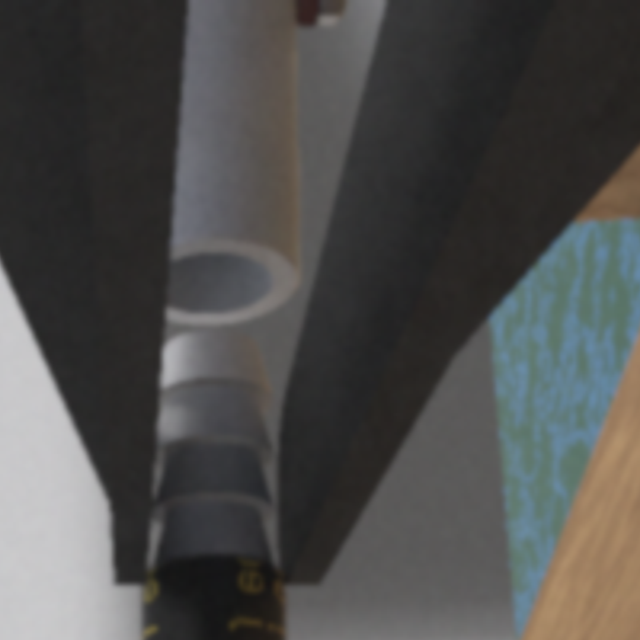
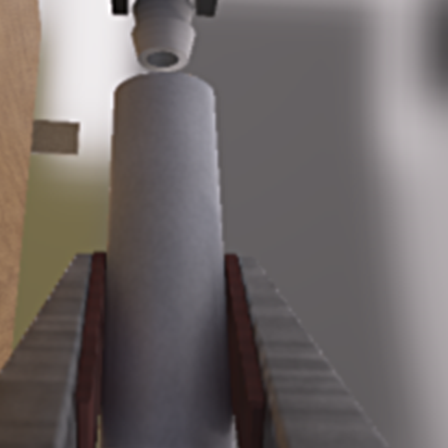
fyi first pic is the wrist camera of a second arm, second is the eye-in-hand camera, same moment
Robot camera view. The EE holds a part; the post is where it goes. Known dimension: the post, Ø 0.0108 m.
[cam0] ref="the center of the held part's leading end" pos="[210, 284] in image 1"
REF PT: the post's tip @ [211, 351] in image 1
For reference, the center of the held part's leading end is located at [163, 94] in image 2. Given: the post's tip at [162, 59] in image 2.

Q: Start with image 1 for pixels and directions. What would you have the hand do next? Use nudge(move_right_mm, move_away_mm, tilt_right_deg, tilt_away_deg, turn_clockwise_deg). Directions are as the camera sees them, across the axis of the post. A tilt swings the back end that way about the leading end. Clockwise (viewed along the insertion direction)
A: nudge(0.0, 0.0, 0, 0, 0)
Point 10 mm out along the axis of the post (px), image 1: [210, 245]
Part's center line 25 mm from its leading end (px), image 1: [208, 26]
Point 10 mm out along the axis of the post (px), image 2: [163, 116]
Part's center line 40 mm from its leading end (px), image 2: [165, 393]
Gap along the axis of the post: 6.2 mm
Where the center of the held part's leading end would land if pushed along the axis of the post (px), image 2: [162, 59]
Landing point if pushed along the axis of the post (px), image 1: [211, 351]
